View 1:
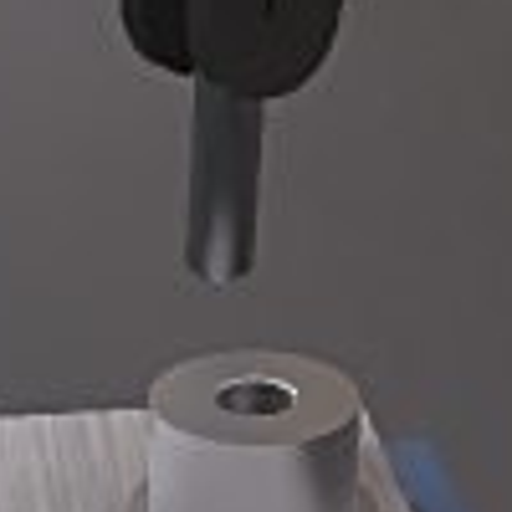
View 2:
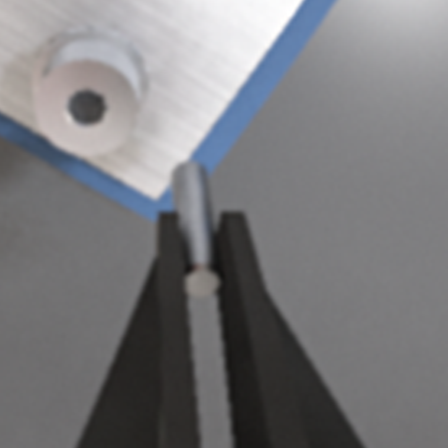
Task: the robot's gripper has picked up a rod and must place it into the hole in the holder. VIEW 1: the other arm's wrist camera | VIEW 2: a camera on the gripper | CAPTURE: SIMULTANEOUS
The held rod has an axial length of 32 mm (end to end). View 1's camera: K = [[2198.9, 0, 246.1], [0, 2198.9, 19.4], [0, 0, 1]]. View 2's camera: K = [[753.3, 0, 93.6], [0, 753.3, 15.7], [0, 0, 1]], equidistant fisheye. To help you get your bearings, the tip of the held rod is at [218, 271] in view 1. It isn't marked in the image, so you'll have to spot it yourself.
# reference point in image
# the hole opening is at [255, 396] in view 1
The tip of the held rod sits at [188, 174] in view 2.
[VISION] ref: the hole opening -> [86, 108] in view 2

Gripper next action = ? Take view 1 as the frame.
Tilt the rod's back end 3 deg left and 2 deg closer to the camera, pivoting on its leading end. Shift the rod 0.4 cm right and 2.2 cm closer to the camera. Then slide it straight in.
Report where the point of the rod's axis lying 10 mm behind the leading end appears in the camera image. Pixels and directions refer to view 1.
[224, 176]
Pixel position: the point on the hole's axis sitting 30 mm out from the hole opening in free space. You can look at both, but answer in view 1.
[260, 80]
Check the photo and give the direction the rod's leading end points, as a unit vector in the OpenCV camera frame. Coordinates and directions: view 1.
[-0.06, 0.97, 0.24]
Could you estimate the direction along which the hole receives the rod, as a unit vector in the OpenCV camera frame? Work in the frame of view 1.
[-0.01, 0.96, 0.28]
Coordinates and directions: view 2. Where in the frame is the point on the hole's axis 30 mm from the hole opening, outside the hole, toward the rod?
[74, 188]
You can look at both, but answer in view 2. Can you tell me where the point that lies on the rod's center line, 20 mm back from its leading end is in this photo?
[196, 237]
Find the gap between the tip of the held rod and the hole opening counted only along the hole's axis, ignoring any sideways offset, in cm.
0.3
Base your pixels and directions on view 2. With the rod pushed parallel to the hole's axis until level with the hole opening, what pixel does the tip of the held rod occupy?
[187, 167]
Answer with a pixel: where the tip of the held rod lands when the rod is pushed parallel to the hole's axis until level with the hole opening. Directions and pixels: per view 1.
[218, 297]
